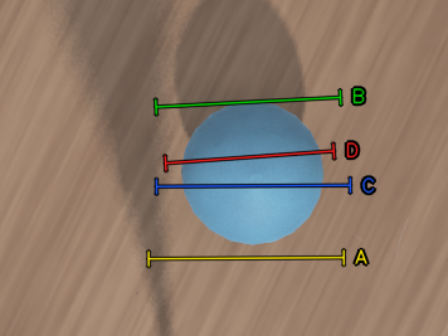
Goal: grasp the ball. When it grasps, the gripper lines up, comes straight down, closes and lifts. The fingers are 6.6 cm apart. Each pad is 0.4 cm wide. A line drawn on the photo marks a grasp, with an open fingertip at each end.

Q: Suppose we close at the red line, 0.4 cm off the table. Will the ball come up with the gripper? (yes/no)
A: yes
